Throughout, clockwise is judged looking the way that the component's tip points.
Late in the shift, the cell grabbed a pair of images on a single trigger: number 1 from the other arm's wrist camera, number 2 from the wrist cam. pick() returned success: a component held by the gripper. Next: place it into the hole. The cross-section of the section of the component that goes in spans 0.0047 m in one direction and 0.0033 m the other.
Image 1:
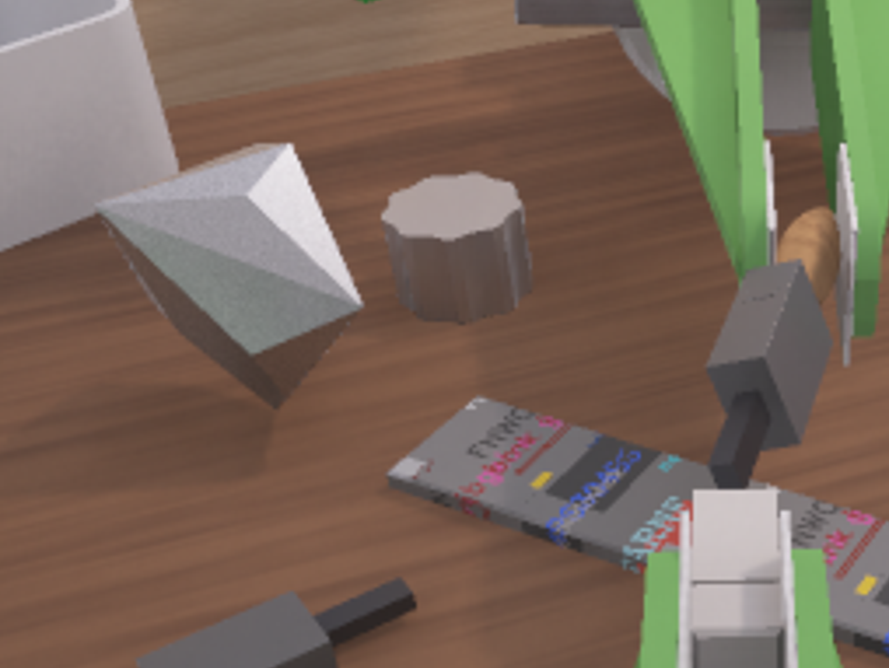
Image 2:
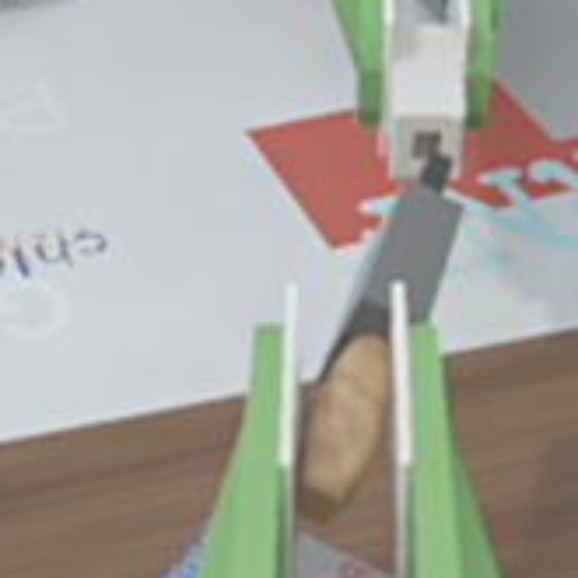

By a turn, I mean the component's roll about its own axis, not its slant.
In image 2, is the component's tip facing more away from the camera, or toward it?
Away
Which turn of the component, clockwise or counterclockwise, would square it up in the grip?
Counterclockwise
